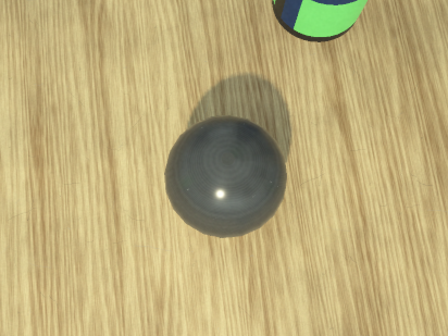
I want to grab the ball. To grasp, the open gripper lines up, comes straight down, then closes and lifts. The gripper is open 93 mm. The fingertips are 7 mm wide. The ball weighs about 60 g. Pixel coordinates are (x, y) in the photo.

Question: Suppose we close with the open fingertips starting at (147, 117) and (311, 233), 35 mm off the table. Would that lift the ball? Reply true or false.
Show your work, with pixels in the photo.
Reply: Way in: clear.
The fingers overlap it by 22 mm from their tips.
Width at the pads: 55 mm
Once gripped, the pads press on it about 10° from head-on.
Weight: about 60 g
Center of mass: (225, 177), 1 mm horizontally from the middle of where it's gripped
The pads can hold that.
Answer: true
